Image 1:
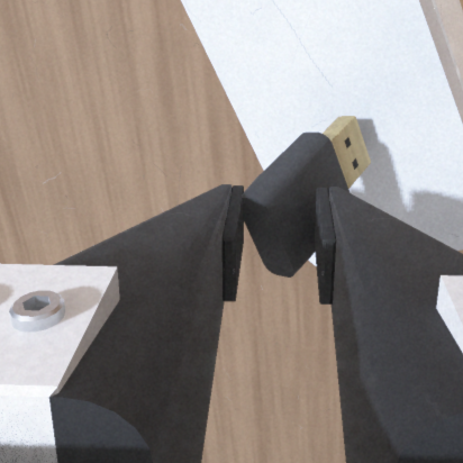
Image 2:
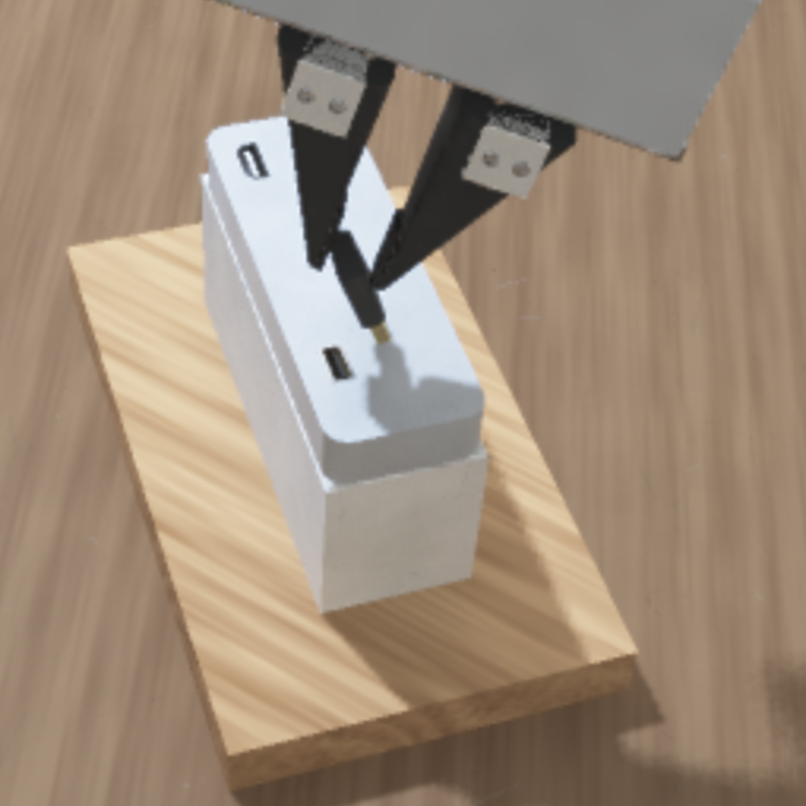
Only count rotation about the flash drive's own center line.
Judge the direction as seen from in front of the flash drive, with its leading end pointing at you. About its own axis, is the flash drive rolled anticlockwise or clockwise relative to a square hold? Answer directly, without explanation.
clockwise

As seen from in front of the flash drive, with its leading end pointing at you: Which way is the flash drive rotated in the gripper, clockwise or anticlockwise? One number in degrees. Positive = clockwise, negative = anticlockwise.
+25

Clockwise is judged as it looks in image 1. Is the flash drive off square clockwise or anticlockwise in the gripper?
anticlockwise

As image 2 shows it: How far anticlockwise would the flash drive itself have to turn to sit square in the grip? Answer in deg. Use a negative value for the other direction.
-25
